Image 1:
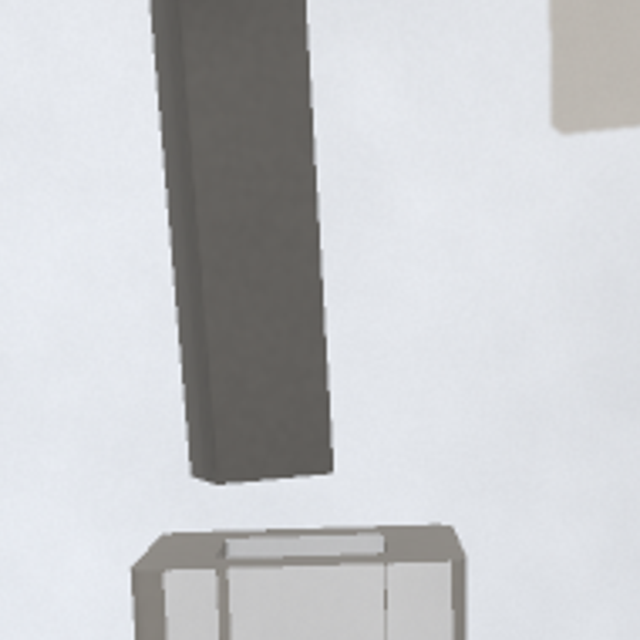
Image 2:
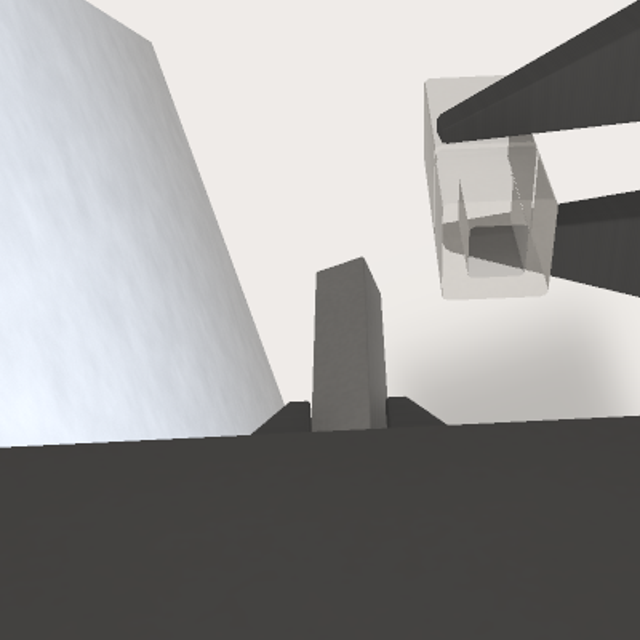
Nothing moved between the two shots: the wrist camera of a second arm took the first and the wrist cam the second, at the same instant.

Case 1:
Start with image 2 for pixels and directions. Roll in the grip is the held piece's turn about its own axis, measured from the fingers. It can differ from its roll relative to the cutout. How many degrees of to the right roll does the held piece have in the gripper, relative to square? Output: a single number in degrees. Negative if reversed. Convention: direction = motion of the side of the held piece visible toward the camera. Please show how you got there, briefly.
Across its tip, its midline runs from (325, 292) to (372, 276)
Square in the fingers, that would run from (323, 285) to (374, 283)
So it's rolled about 20° to the left
Answer: -20
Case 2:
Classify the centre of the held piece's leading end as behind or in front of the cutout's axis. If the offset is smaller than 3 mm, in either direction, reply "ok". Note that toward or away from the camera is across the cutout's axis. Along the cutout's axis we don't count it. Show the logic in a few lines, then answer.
Image 2: tip at (348, 284), cutout at (497, 251)
Image 1: tip at (261, 474), cutout at (302, 545)
Let g be the gap along the axis, d the offset away from image 2's camera, and s the offset to the right in image 2
s ≈ -23.9 mm
In image 2 it looks -1.1 mm out along the axis: 0.53 g + 0.84 d + 0.14 s = -1.1
In image 1 it looks 4.8 mm out along the axis: 0.99 g - 0.01 d - 0.12 s = 4.8
Solving: g = 2.0 mm, d = 1.4 mm
Answer: ok
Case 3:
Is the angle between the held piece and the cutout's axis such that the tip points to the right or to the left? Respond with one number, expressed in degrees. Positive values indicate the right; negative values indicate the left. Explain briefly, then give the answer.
Tip at (348, 284)
30 mm back along its center line: (351, 414)
If it were straight, that would be at (347, 409)
The difference has a component of 3.0 px to the right
At about 7.49 px/mm, that's 3.0 / 7.49 = 0.4 mm
Its back end leans asin(0.4 / 30) = 1° that way, so its tip points to the left
Answer: -1
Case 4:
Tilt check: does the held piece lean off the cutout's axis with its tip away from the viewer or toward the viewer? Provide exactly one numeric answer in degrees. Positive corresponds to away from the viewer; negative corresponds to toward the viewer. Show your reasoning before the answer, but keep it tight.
Tip at (348, 284)
30 mm back along its center line: (351, 414)
If it were straight, that would be at (347, 409)
The difference has a component of 5.9 px away from the viewer
At about 5.7 px/mm, that's 5.9 / 5.7 = 1.0 mm
Its back end leans asin(1.0 / 30) = 2° that way, so its tip points toward the viewer
Answer: -2
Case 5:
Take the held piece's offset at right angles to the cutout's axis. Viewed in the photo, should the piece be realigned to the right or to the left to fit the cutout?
Right
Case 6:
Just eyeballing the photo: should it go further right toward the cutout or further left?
It should go further right.
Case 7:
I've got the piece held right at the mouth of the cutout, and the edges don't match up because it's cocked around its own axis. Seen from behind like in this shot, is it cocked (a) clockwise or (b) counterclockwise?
b
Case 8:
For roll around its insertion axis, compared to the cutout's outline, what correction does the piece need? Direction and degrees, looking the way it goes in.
Clockwise 18°
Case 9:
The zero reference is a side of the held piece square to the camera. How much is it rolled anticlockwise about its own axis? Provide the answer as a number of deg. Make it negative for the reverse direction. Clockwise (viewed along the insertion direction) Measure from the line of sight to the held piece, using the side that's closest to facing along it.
21
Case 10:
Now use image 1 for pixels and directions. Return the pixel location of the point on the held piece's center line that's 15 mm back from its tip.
(243, 237)
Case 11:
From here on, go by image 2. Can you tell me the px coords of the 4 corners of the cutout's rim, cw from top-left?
(469, 227), (529, 224), (524, 275), (467, 278)
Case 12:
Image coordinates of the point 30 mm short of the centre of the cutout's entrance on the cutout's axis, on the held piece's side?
(525, 371)
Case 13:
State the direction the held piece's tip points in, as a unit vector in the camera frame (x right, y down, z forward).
[-0.04, -0.70, 0.71]
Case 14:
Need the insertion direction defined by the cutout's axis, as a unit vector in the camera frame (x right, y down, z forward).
[-0.02, -0.68, 0.73]
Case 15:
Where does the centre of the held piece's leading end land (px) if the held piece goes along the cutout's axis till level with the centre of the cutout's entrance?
(349, 277)
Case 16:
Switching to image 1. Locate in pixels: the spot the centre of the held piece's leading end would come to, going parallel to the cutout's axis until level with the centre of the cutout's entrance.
(262, 505)
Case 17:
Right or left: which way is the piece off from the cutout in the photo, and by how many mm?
Left, 2.4 mm
